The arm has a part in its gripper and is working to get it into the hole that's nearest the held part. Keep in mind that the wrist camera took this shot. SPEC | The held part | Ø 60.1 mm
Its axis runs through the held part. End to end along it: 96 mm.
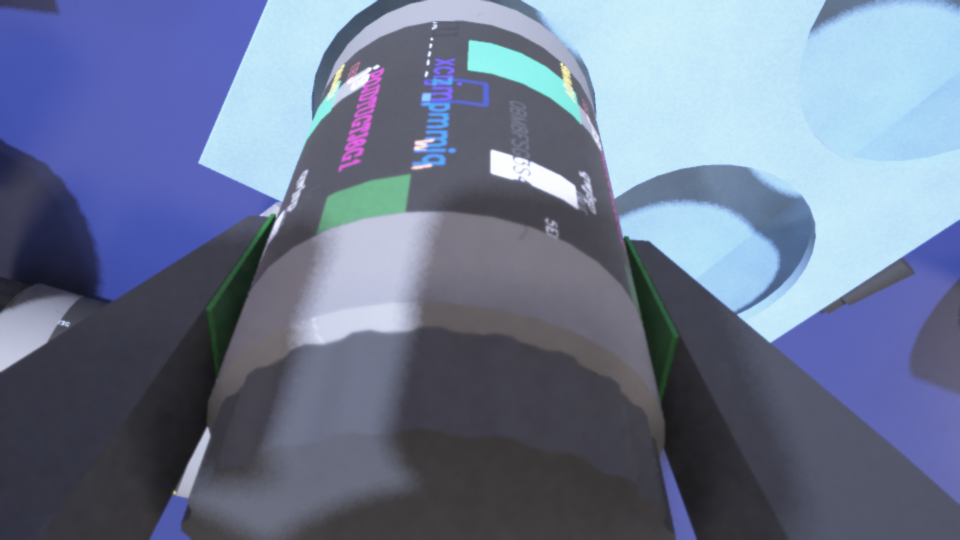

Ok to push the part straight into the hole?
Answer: Yes. It's lined up and straight, so push it straight in.
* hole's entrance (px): (454, 127)
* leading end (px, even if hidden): (458, 128)
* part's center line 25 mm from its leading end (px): (454, 196)
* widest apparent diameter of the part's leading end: 250 px
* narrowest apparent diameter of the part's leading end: 217 px
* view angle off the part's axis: 32 deg
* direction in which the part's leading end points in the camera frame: [0.01, -0.69, 0.72]
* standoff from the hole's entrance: 0.0018 m
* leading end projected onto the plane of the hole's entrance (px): (459, 124)
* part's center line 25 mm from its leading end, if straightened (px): (454, 196)
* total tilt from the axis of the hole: 0 deg
